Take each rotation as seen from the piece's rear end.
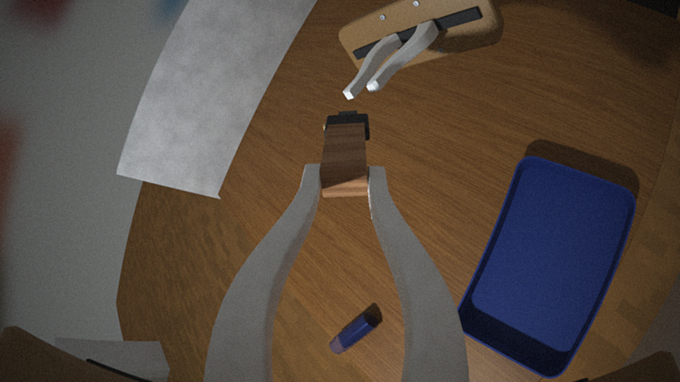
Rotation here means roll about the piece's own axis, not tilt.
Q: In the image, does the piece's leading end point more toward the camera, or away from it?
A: Away
